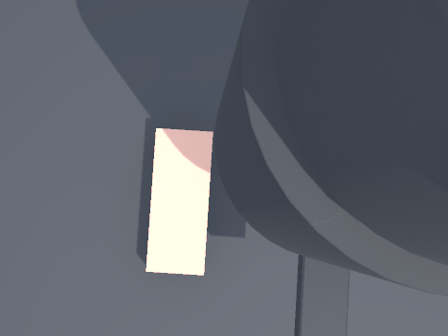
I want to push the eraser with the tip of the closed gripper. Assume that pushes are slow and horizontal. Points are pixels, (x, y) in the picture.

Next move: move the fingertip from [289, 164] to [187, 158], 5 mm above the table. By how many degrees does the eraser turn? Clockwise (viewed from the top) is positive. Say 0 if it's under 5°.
-23
